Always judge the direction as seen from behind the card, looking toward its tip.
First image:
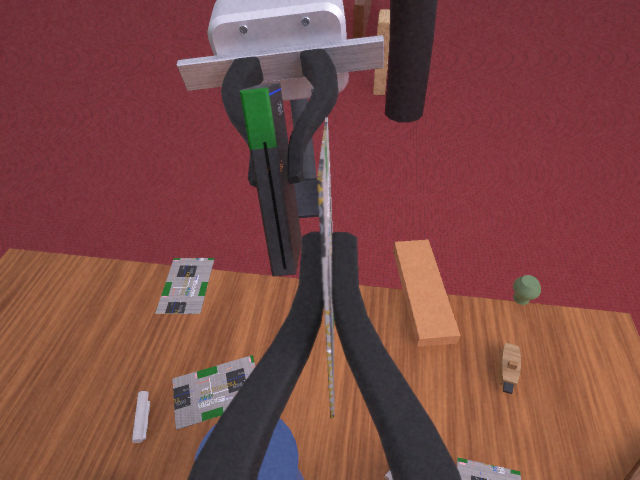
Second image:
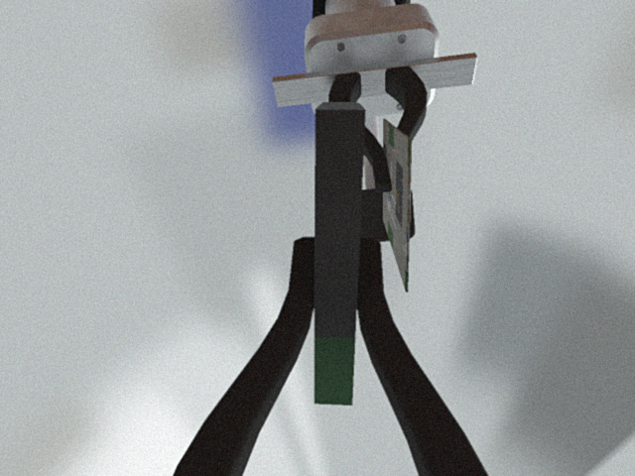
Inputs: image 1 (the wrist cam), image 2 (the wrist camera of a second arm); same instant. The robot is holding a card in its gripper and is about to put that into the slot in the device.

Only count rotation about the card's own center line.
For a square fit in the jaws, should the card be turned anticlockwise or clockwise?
clockwise
